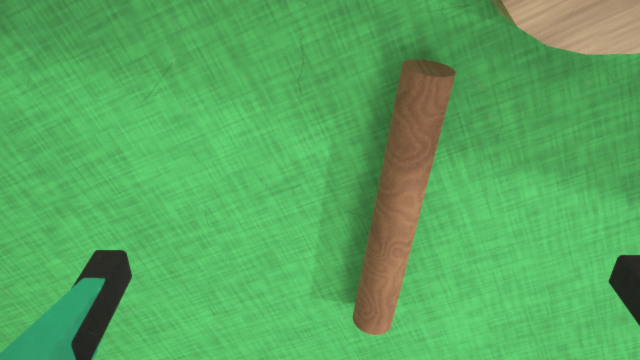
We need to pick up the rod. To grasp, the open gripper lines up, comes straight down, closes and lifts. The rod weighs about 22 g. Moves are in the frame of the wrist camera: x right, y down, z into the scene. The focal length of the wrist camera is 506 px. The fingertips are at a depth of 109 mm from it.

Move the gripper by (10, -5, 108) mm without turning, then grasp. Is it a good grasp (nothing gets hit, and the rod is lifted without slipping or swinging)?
Yes.

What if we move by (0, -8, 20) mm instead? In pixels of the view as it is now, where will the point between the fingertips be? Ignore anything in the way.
(362, 219)

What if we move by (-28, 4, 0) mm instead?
(242, 286)

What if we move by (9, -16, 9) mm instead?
(404, 190)

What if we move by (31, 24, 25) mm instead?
(478, 341)

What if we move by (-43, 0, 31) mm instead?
(204, 246)

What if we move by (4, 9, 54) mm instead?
(366, 266)

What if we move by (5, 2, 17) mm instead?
(382, 262)

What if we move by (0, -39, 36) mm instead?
(357, 110)
